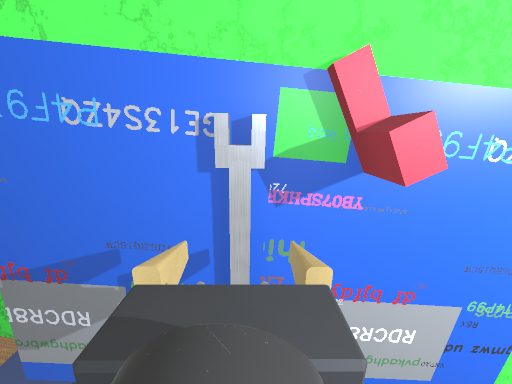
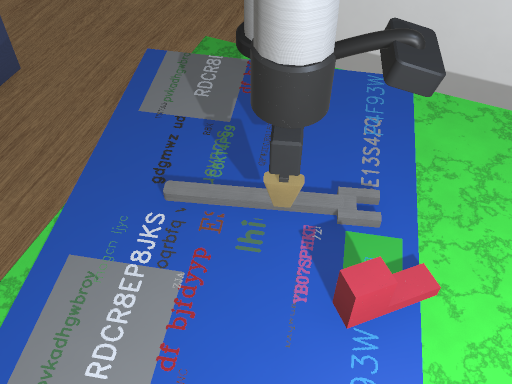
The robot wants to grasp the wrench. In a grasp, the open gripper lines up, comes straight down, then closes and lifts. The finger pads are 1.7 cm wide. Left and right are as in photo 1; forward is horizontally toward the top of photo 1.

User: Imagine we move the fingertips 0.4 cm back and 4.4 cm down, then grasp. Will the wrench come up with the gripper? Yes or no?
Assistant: Yes

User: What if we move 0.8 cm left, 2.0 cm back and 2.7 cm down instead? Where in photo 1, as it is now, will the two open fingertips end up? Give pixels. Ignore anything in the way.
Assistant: (189, 252) and (275, 253)

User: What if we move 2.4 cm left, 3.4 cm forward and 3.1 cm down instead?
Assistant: (168, 196) and (259, 197)

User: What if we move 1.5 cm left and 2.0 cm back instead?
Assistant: (171, 272) and (270, 272)
